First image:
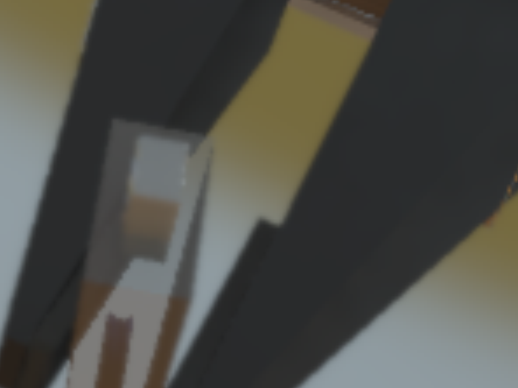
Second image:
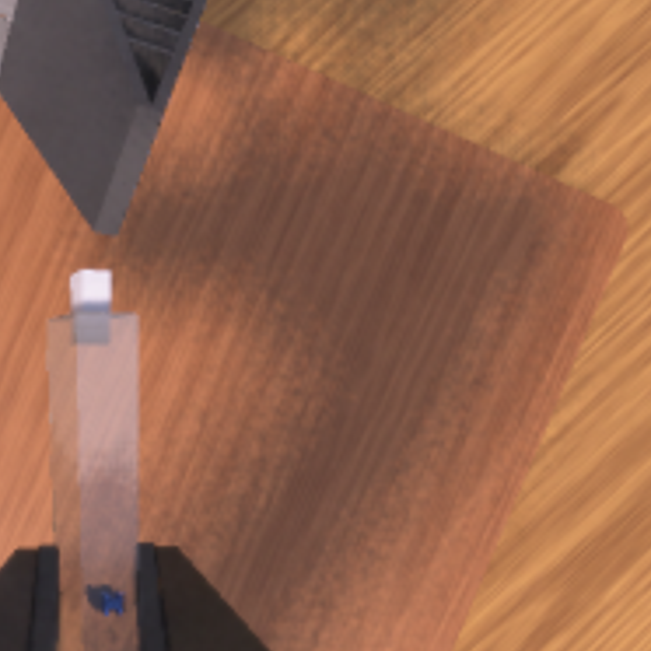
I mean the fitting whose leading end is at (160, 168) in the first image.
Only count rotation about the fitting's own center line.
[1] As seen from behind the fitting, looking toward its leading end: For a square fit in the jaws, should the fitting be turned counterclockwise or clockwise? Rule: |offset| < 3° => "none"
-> Counterclockwise

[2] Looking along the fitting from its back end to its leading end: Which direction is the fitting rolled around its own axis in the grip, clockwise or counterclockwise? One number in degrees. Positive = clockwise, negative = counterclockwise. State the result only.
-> 17

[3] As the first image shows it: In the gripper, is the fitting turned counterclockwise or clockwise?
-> Counterclockwise

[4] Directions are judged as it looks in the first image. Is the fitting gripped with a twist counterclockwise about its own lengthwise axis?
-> Yes
